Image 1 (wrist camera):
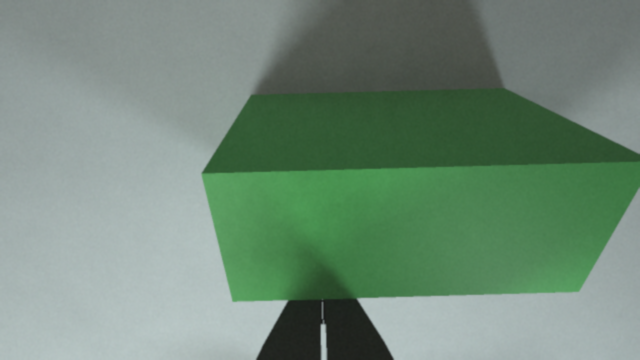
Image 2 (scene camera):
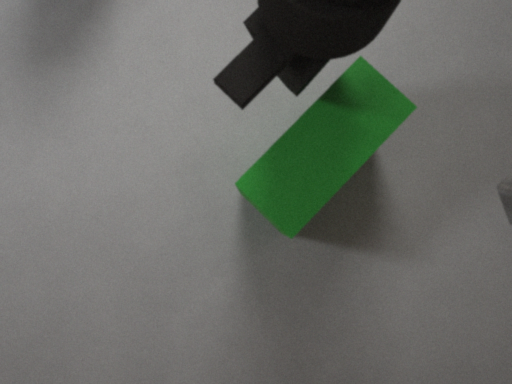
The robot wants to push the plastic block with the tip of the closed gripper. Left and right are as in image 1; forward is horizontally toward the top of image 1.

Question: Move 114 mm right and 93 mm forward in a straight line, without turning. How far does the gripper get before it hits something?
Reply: About 21 mm
